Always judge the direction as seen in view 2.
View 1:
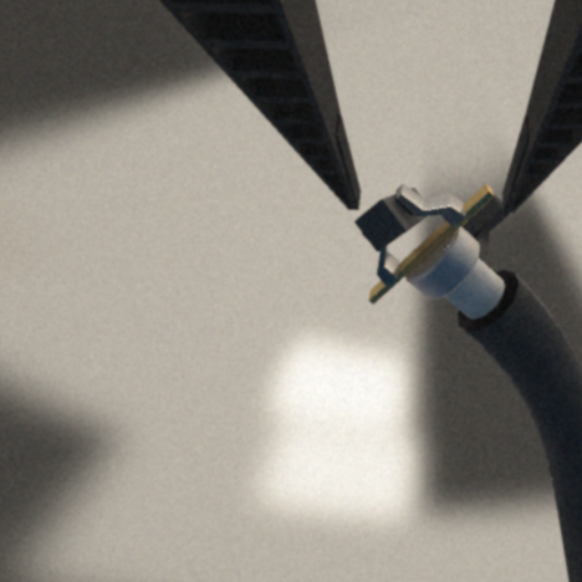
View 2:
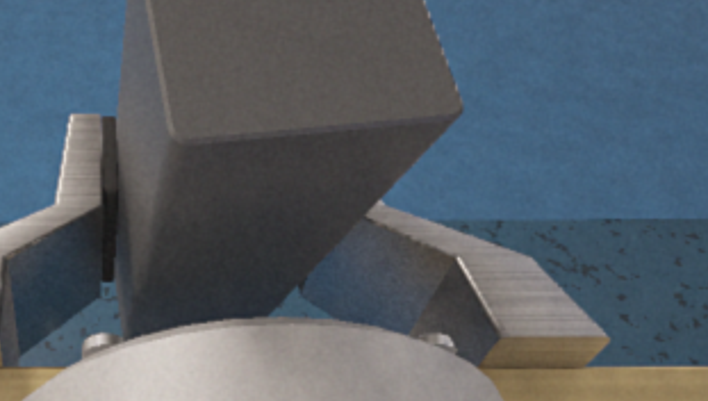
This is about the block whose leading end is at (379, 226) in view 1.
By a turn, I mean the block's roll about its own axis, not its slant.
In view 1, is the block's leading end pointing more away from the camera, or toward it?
toward
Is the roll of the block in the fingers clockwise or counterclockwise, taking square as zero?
counterclockwise
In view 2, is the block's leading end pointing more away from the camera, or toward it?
away
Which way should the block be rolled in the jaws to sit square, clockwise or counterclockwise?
clockwise
